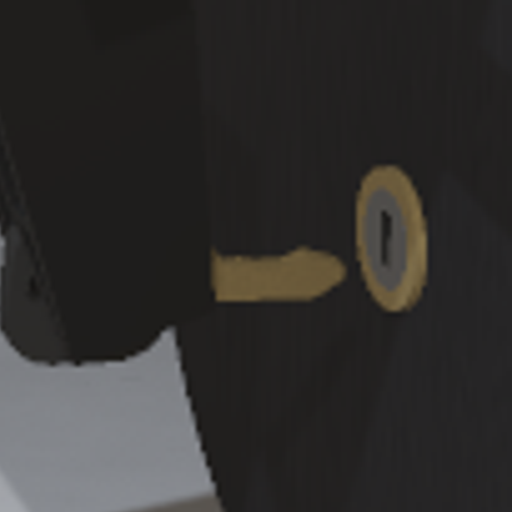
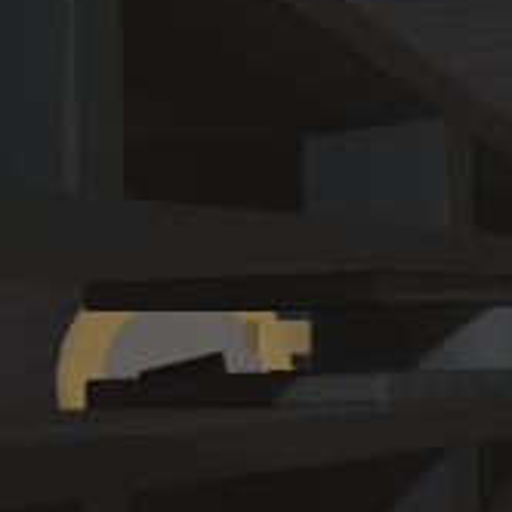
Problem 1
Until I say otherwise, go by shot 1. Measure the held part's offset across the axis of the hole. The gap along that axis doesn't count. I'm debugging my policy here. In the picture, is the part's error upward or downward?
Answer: Downward
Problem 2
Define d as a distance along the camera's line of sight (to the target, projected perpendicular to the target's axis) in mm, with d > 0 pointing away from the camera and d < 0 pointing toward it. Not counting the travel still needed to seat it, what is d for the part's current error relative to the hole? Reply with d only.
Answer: -1.7
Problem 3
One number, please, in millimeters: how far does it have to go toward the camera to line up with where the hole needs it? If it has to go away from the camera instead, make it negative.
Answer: -1.7 mm
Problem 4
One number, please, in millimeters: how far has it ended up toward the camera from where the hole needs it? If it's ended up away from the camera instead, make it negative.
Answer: +1.7 mm
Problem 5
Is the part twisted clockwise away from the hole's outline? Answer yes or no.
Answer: Yes
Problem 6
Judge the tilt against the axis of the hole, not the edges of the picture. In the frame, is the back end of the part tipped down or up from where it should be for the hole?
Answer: up
